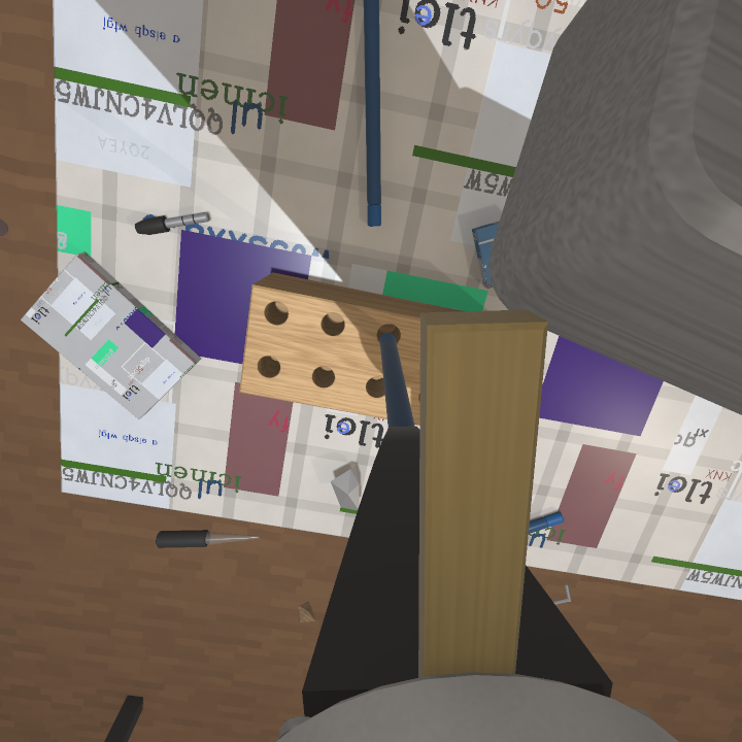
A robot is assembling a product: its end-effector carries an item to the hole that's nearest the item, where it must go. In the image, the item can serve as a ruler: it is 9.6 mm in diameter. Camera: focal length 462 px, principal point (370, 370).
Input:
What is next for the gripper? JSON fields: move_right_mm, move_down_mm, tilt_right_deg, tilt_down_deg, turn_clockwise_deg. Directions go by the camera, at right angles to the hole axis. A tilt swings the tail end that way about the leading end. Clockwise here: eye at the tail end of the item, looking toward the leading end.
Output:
{"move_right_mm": 0.8, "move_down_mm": -1.5, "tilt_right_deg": 0, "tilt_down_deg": 0, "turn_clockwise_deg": 0}

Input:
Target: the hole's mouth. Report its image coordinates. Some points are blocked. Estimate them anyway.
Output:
(388, 335)

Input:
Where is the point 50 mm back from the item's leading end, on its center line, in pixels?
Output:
(391, 365)

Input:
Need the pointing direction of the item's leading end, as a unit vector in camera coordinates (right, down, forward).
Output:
[-0.01, -0.32, 0.95]

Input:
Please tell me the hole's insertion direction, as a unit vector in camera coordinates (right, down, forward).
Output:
[-0.01, -0.32, 0.95]

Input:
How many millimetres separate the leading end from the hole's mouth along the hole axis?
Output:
Can't tell exactly from nearly end-on: probably 0 to 16 mm. A side view would help.

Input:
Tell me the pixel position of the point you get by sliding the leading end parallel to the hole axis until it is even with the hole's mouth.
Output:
(387, 337)
